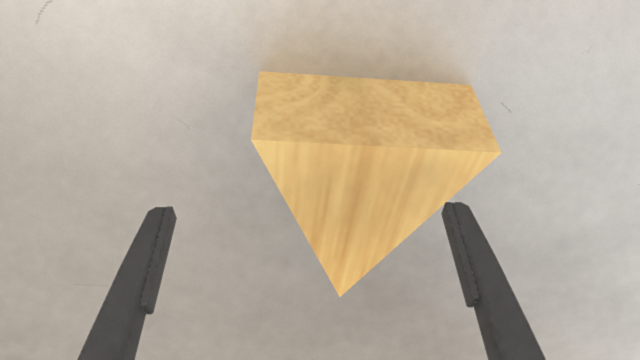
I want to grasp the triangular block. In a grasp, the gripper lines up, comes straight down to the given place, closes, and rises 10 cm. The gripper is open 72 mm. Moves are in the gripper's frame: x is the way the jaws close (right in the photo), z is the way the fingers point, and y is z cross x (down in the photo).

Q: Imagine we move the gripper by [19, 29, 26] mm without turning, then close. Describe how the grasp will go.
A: It's held firmly, and lifts cleanly.
